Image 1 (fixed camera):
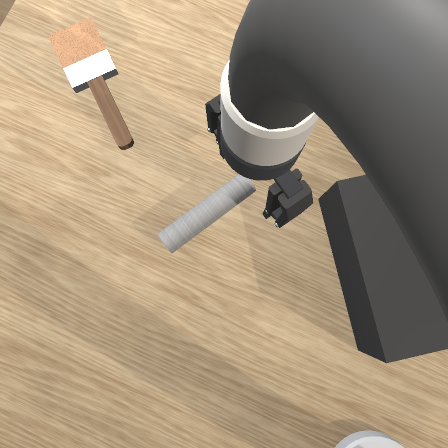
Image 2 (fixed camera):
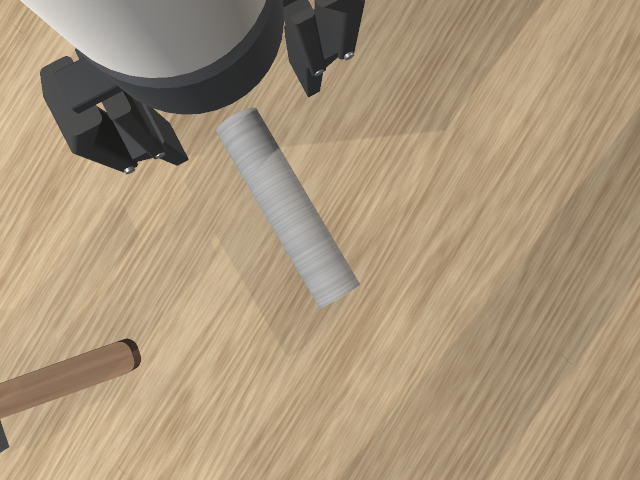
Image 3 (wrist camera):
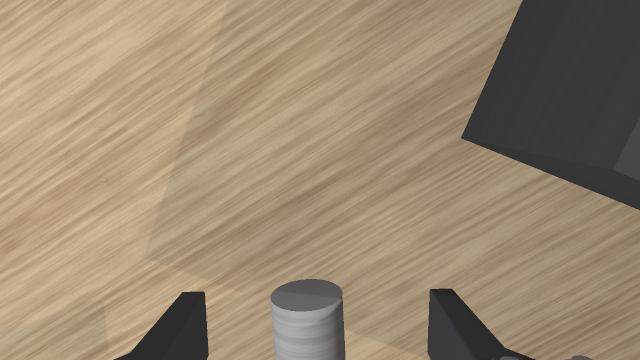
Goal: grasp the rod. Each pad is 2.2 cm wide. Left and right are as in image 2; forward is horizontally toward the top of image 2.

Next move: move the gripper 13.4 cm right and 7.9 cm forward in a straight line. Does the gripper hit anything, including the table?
Yes
